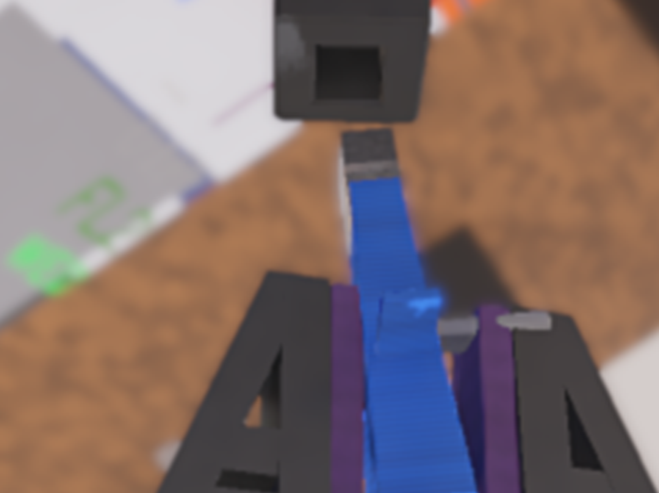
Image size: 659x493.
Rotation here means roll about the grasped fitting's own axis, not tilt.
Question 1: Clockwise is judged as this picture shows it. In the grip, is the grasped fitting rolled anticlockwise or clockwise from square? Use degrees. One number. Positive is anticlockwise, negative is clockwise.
13.0
